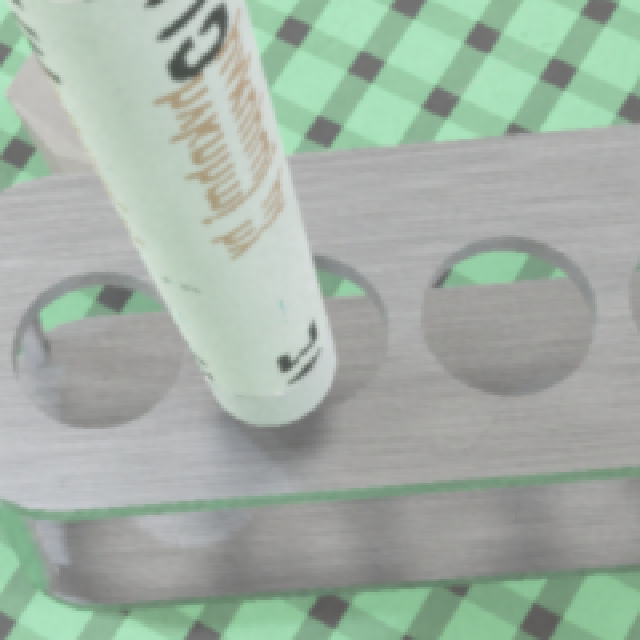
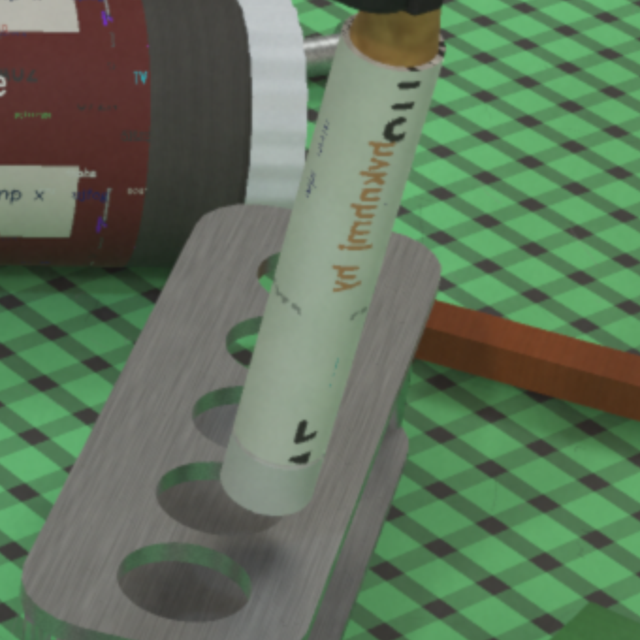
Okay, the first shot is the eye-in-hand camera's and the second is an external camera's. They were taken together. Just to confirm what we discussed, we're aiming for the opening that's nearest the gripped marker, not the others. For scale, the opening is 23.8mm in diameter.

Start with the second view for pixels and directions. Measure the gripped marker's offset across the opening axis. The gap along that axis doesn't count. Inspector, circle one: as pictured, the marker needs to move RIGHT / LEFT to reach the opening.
Left
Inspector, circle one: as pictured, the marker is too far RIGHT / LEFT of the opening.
Right
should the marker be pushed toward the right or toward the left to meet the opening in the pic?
toward the left
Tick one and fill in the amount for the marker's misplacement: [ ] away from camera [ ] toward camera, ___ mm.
Toward camera, 6 mm
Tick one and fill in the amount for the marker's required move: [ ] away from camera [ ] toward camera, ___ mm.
Away from camera, 6 mm
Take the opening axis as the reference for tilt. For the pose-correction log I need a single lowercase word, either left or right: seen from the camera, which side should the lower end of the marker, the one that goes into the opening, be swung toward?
right
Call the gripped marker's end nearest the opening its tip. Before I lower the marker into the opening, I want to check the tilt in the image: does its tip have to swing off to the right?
Yes
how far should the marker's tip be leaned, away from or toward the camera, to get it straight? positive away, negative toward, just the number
-7.9°
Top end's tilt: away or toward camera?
toward
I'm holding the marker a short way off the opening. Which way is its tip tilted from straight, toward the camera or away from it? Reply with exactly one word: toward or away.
away
